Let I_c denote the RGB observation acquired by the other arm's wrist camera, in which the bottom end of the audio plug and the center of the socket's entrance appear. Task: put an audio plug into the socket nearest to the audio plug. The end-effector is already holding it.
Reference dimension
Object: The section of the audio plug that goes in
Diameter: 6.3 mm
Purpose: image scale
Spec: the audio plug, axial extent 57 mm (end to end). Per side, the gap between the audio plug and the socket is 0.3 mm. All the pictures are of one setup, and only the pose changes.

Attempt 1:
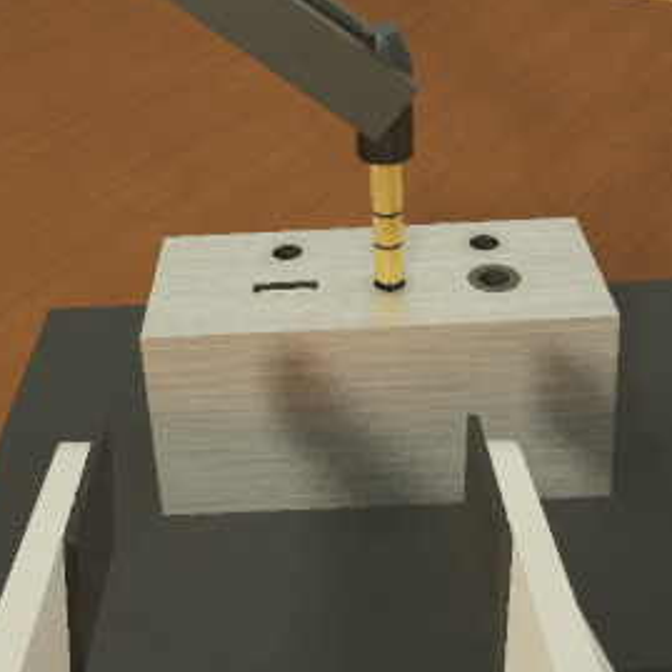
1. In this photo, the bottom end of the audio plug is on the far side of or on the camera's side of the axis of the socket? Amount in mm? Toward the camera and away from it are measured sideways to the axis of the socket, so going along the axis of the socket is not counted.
0 mm
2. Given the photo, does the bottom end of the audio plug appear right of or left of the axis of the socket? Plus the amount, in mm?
0 mm
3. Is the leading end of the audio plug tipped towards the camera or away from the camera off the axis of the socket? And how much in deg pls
0.0 degrees
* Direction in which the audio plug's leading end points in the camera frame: [0.06, 0.93, 0.36]
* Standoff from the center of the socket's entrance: 1 mm

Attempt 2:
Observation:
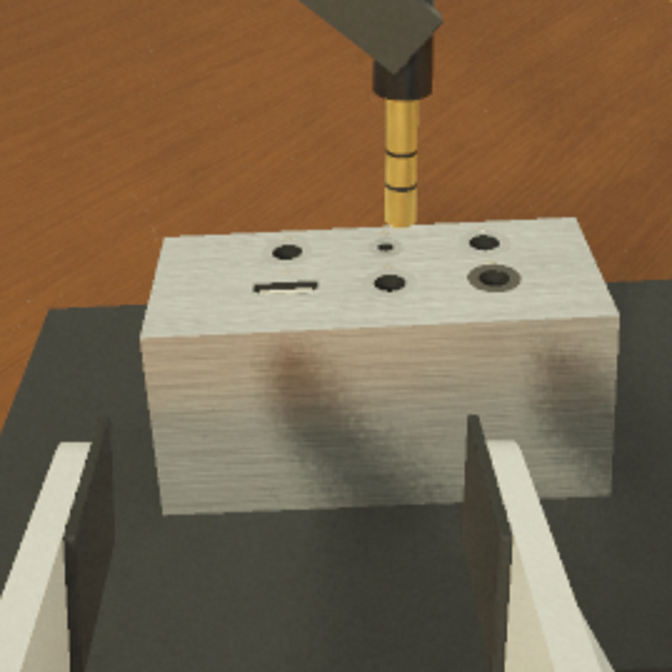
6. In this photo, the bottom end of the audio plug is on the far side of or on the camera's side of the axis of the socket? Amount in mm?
Camera's side, 3 mm
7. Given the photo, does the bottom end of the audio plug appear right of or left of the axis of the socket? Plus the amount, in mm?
Right, 3 mm
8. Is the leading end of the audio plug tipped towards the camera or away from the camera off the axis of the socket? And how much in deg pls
Towards, 0.1 degrees
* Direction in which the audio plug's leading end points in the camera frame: [0.01, 0.93, 0.36]
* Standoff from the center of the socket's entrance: 16 mm

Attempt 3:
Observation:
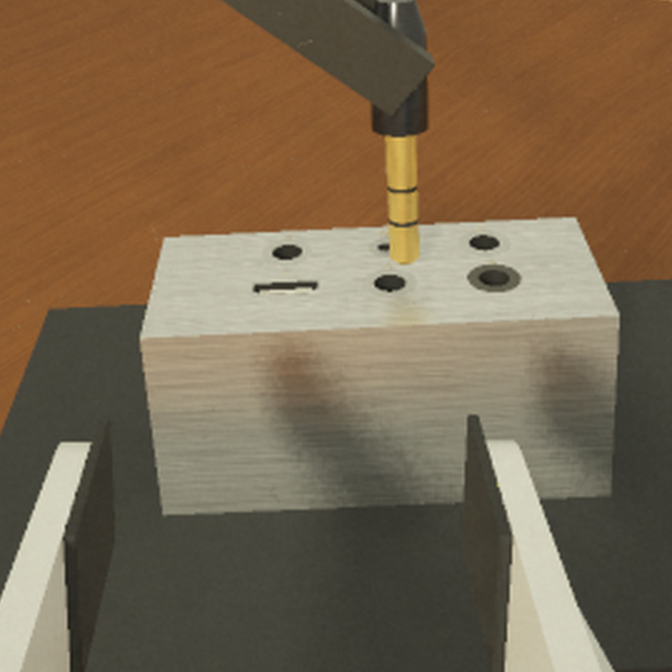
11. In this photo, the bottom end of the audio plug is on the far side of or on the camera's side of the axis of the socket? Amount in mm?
0 mm
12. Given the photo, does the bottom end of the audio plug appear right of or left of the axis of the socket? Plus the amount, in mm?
Right, 3 mm
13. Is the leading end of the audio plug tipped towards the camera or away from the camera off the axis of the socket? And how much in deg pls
Towards, 4.5 degrees
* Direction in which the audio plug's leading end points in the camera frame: [0.06, 0.96, 0.29]
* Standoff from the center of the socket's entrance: 6 mm
